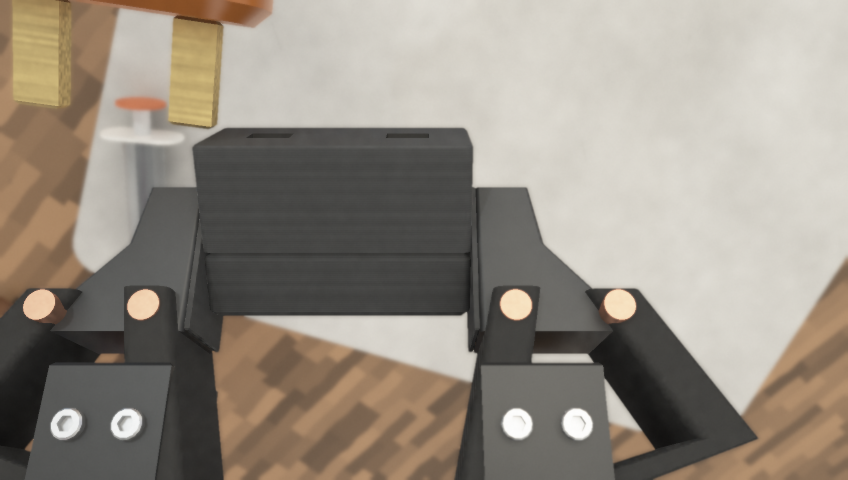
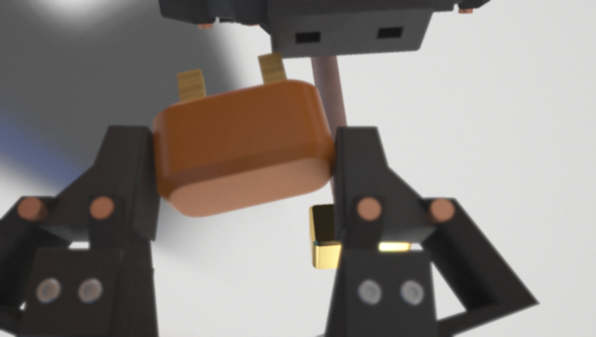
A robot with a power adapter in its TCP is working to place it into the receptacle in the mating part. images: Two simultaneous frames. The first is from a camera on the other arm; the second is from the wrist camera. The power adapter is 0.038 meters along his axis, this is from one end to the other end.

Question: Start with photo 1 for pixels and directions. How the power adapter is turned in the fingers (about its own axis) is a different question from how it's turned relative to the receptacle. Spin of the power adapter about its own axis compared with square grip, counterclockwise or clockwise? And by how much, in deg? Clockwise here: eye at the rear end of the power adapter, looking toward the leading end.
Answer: Counterclockwise, 4°
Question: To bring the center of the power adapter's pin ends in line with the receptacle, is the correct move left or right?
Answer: Right
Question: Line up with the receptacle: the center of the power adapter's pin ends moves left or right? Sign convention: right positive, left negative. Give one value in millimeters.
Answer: 33
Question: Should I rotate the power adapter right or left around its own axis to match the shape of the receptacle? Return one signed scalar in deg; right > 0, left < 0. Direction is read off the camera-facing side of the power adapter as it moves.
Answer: -4
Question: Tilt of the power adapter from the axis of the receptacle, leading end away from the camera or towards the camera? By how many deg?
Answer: Towards, 2°
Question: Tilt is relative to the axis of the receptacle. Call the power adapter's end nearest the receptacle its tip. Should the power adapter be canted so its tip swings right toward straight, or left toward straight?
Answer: Right
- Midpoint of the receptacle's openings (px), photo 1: (339, 135)
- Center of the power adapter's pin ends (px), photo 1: (118, 116)
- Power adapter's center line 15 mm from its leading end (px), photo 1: (121, 12)
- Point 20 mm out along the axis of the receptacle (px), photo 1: (333, 3)
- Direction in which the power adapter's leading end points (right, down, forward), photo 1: [-0.14, 0.96, 0.25]
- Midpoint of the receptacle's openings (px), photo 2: (349, 35)
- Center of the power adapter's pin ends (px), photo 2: (229, 65)
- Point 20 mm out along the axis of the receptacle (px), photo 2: (358, 99)
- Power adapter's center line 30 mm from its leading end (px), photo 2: (247, 160)
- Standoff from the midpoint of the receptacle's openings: 4 mm
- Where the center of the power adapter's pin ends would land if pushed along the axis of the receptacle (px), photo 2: (229, 54)
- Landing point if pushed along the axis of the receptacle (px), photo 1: (122, 141)
